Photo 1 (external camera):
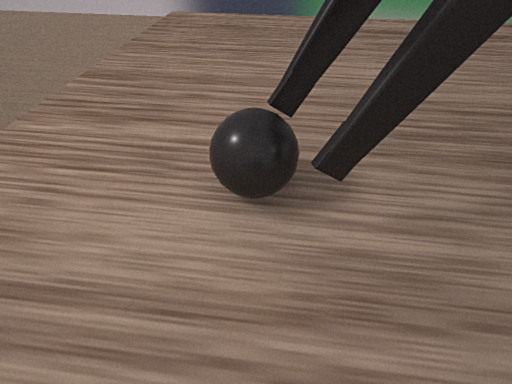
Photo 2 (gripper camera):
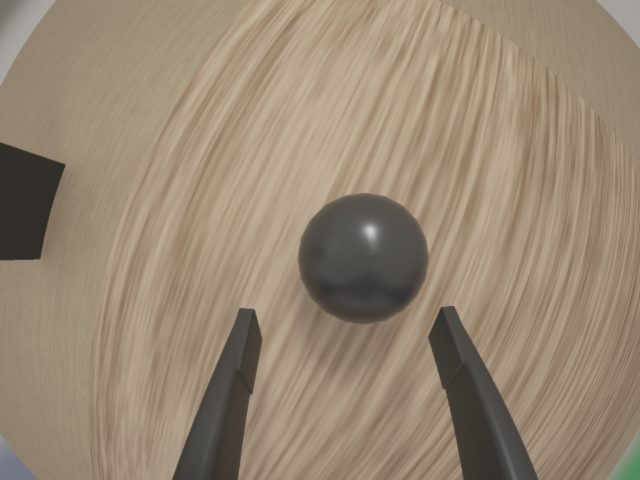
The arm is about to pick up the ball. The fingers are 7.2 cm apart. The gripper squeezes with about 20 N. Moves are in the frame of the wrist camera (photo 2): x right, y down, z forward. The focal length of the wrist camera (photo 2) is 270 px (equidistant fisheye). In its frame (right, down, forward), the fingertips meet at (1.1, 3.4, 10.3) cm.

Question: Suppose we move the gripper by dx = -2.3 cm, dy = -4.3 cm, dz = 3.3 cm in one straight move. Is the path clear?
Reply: No.
